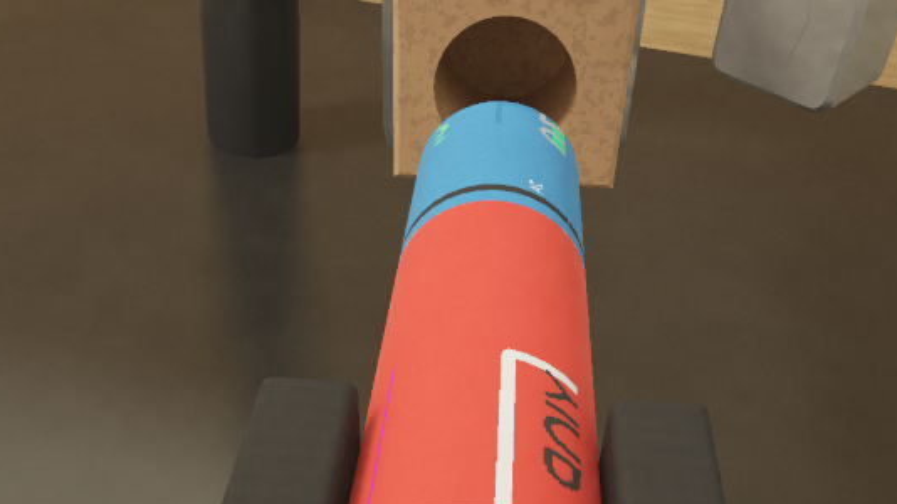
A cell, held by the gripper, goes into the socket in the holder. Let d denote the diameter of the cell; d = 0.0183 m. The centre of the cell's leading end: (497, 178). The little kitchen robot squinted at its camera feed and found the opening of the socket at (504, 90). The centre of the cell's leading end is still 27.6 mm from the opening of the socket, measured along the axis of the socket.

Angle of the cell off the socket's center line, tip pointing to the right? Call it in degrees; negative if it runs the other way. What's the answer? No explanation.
0
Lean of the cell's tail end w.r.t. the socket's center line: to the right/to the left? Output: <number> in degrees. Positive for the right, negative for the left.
0
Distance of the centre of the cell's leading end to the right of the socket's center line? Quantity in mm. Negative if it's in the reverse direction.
0
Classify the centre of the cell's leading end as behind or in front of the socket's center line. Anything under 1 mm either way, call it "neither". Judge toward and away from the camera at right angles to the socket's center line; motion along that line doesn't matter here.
neither
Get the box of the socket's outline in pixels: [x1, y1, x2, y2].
[434, 16, 576, 158]
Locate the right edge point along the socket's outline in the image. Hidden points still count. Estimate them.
(576, 94)
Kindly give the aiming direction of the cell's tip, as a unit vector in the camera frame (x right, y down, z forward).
[0.07, -0.65, 0.76]
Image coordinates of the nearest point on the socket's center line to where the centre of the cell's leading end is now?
(498, 179)
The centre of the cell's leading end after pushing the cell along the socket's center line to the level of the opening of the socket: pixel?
(503, 89)
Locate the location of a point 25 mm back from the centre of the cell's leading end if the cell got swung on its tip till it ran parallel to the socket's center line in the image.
(490, 292)
